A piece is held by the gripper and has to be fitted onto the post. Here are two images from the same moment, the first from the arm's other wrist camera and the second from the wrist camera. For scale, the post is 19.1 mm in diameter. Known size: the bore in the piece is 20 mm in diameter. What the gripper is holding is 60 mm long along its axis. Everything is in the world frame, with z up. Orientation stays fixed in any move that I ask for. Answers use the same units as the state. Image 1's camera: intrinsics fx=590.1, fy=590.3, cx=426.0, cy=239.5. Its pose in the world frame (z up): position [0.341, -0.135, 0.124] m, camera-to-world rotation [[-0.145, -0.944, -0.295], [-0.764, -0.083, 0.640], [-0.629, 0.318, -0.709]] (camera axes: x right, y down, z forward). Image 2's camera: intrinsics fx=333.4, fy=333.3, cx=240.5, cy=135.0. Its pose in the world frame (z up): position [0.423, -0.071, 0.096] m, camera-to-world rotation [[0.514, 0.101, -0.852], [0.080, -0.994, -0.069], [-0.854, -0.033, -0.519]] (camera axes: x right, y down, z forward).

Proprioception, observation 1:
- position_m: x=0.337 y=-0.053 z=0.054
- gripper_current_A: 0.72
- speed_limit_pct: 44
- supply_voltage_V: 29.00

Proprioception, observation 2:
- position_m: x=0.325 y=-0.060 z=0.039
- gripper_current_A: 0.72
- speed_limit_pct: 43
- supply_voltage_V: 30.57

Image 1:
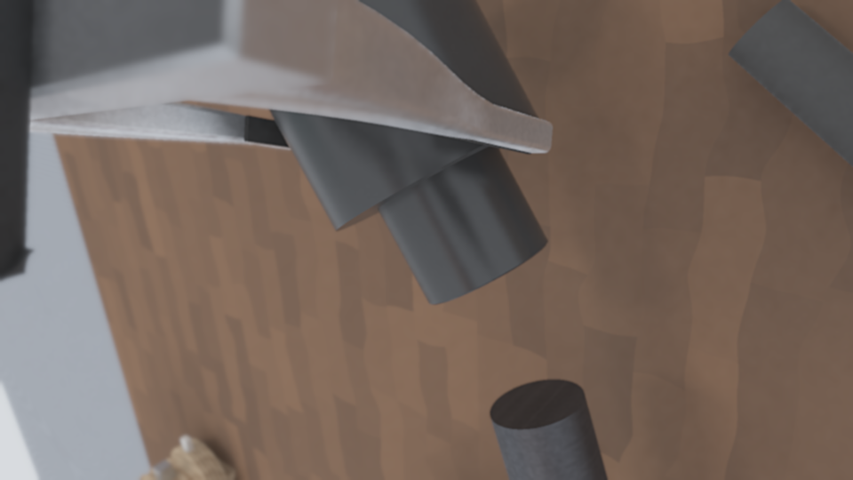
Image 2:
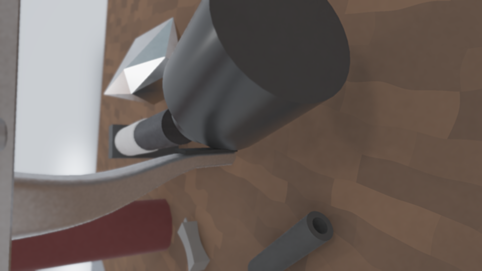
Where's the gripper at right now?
x=0.325 y=-0.060 z=0.039
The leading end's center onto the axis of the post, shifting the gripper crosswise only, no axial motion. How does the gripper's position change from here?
x=0.000 y=-0.001 z=-0.002
